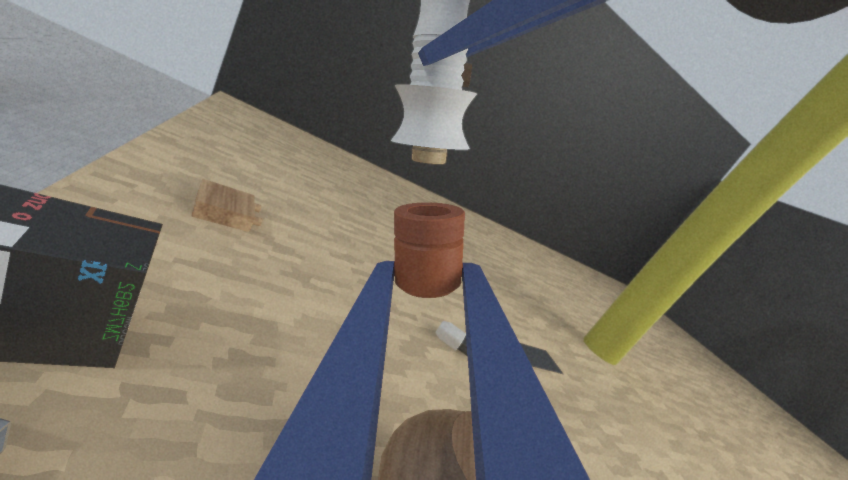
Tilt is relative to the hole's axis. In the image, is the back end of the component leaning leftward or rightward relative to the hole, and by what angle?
Rightward, 5°
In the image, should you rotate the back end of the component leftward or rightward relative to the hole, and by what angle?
Leftward, 5°
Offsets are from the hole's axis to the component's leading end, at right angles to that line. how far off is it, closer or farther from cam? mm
farther, 29.7 mm
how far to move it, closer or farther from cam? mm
closer, 29.7 mm
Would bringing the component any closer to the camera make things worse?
No
